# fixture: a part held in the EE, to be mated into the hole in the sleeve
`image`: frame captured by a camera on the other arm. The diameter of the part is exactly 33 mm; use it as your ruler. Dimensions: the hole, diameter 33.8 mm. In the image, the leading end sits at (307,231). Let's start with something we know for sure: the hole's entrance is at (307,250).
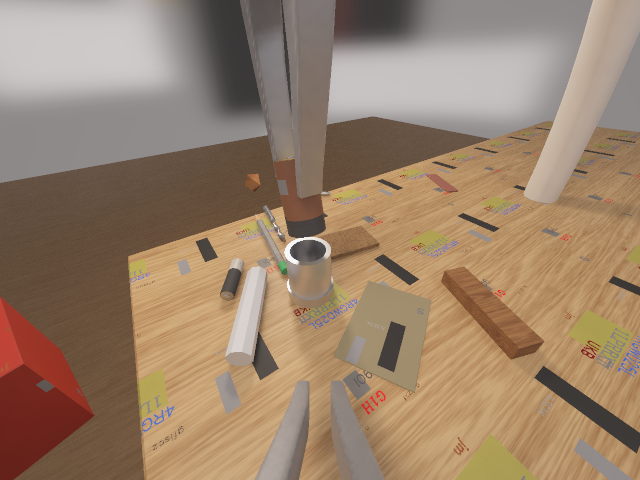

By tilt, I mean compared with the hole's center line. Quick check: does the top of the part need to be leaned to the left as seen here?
No.
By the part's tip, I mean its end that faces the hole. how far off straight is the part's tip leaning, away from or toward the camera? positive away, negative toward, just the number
-15°
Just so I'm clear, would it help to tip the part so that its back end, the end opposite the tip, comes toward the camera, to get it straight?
Yes
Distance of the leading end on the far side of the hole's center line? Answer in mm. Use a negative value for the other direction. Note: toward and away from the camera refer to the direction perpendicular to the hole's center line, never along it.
-1.3
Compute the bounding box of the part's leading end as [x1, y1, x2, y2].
[288, 224, 325, 238]
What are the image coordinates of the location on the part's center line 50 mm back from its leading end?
(296,172)
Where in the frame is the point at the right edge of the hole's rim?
(326,248)
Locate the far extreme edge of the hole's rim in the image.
(307,239)
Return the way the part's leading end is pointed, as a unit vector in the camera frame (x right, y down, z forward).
[0.15, 0.92, 0.36]
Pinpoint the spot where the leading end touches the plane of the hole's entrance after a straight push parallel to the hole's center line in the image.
(308,251)
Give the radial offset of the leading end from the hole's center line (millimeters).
1.5 mm
